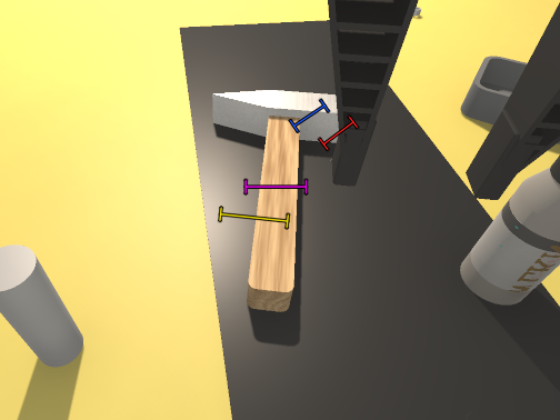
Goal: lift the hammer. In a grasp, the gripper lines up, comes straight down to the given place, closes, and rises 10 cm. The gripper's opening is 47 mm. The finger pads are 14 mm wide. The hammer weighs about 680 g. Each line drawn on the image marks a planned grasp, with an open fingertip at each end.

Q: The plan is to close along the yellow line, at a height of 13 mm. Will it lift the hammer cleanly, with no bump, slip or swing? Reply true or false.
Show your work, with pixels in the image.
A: Open fingertips: (220, 214) and (287, 221)
Way in: a finger hits the hammer at (296, 221).
Answer: false
